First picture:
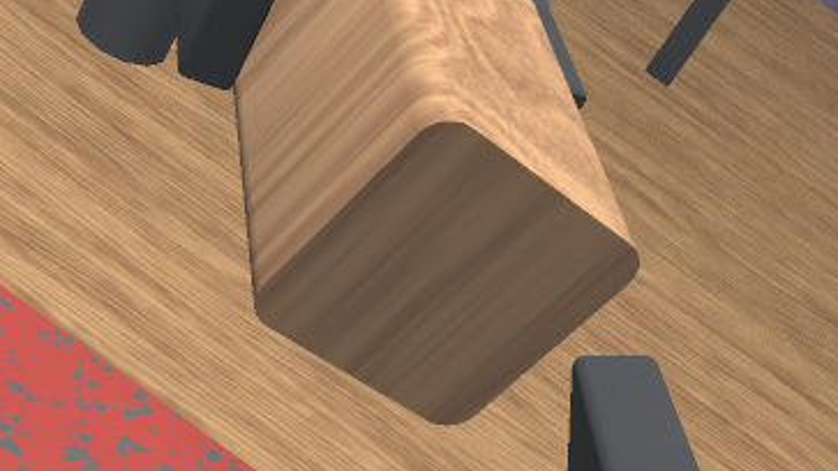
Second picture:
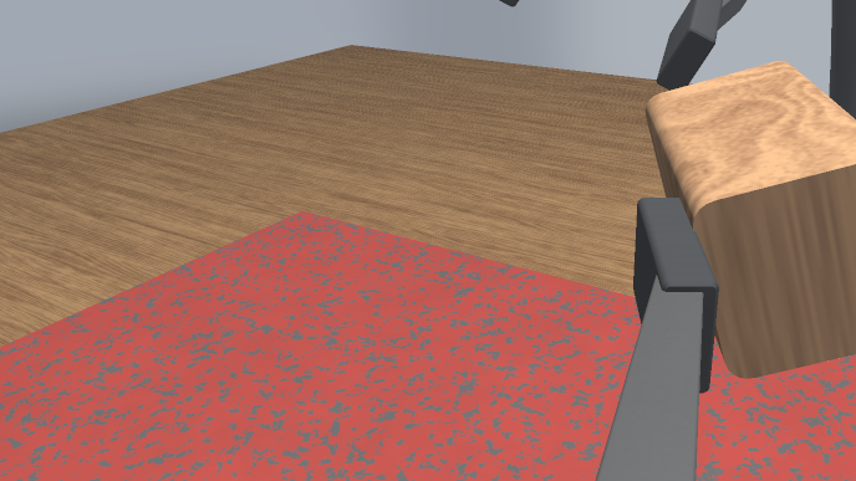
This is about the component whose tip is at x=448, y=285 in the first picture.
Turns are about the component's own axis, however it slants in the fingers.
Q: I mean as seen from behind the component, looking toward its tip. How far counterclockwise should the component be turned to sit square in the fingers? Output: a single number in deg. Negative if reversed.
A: -16

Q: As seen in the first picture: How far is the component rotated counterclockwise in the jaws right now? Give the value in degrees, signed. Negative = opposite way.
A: -16

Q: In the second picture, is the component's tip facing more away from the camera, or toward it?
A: Away
